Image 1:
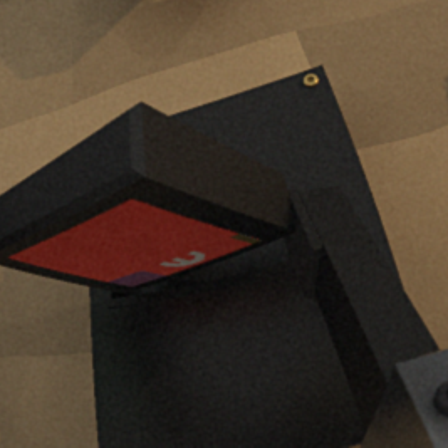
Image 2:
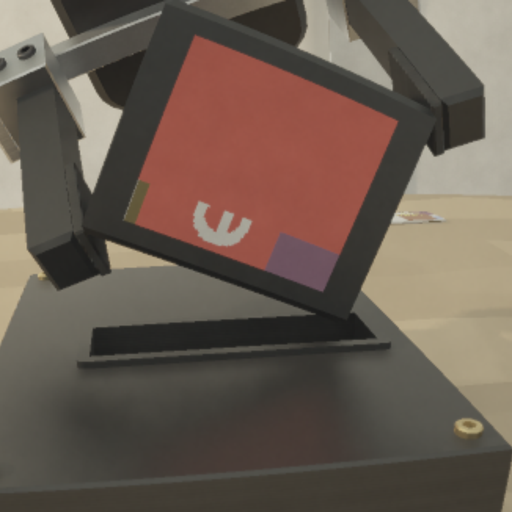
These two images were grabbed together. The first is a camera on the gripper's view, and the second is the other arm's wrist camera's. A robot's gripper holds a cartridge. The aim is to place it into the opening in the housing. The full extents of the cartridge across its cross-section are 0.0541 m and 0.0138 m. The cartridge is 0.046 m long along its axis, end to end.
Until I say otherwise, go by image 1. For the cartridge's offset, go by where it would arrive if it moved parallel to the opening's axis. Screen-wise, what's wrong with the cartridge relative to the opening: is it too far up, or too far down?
It's too far down on the screen.

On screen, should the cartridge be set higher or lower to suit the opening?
higher

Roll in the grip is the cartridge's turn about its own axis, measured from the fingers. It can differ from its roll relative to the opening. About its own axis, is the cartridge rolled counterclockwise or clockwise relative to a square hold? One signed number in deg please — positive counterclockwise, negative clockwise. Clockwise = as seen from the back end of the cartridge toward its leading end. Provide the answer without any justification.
4

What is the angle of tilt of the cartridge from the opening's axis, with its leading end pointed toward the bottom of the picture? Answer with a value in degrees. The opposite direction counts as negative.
-3

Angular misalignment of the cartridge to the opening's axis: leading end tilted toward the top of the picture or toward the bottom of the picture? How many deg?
3° up

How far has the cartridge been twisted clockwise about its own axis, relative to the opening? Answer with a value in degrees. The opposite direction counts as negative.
1

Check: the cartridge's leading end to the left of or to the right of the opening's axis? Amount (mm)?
3.5 mm right

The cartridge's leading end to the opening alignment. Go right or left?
left

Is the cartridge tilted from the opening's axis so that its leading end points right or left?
right

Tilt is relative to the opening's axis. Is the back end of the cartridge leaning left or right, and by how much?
Left, 23°
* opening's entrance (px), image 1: (202, 254)
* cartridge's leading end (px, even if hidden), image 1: (200, 243)
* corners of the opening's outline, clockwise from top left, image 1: (109, 248), (297, 200), (311, 254), (111, 298)
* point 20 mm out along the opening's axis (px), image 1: (176, 231)
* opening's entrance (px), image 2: (231, 332)
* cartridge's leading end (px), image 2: (212, 270)
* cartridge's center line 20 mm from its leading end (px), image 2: (251, 176)
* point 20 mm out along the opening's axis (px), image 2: (230, 235)
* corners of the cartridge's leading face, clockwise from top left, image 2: (90, 222), (322, 304), (335, 321), (86, 233)
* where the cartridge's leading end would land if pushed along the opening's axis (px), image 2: (214, 330)
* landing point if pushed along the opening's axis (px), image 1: (215, 257)

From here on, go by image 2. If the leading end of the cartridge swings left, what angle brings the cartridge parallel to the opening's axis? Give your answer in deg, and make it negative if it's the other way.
-23

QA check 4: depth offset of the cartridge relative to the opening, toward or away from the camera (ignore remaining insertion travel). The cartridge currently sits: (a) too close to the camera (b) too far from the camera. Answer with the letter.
b

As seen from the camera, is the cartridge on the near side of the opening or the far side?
far
